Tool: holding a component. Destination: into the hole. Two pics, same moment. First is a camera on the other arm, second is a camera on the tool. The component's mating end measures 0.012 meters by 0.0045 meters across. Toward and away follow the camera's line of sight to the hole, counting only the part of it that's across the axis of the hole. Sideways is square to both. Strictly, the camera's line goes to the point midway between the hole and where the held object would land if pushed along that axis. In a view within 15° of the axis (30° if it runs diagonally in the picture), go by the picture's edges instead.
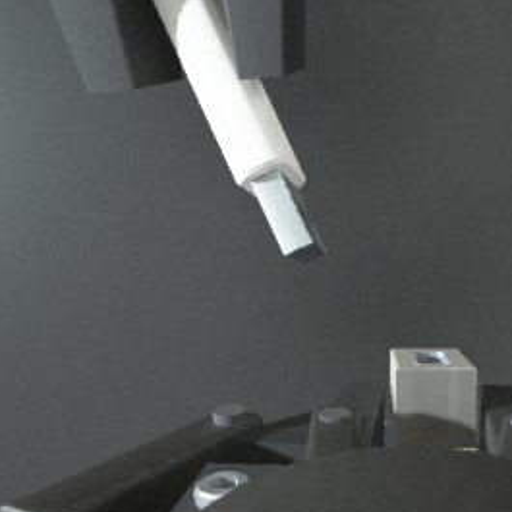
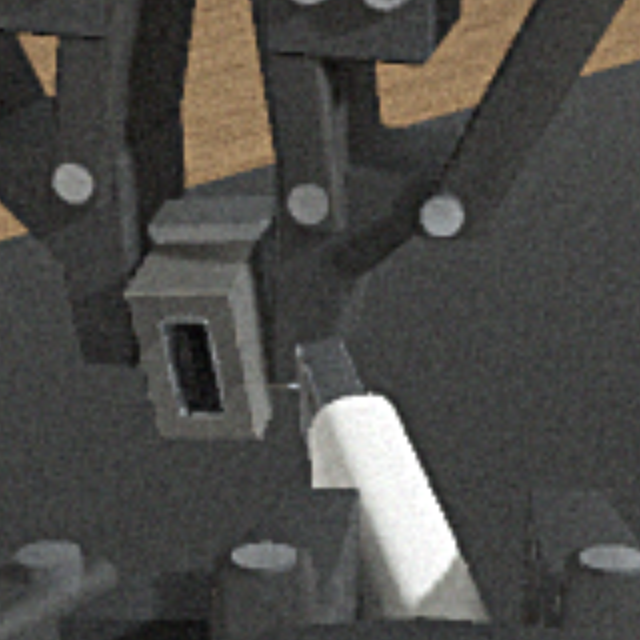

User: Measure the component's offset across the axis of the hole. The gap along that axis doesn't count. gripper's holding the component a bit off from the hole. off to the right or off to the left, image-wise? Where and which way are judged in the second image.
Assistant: to the right

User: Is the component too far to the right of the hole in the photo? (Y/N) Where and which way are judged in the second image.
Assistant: Y

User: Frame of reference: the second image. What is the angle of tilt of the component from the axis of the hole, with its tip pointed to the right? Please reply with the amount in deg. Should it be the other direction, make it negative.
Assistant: -26

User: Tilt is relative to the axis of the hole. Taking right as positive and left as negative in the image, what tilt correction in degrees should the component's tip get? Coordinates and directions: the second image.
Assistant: 26°

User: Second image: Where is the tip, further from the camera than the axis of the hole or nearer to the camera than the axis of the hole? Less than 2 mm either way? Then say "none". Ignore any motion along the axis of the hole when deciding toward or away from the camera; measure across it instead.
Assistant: nearer

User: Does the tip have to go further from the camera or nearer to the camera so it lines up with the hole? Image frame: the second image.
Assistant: further

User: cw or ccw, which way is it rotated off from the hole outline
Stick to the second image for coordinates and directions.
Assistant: cw
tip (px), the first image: [307, 255]
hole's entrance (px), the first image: [430, 357]
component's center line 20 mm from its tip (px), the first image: [252, 135]
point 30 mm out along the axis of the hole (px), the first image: [431, 176]
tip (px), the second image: [319, 385]
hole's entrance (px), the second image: [193, 369]
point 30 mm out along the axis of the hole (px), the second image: [113, 524]
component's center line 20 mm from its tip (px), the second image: [375, 519]
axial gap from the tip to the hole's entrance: 17 mm
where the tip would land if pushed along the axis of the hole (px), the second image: [349, 305]
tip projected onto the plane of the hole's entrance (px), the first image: [309, 366]

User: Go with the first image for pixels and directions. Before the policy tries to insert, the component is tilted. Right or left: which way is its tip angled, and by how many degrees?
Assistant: Right, 24 degrees
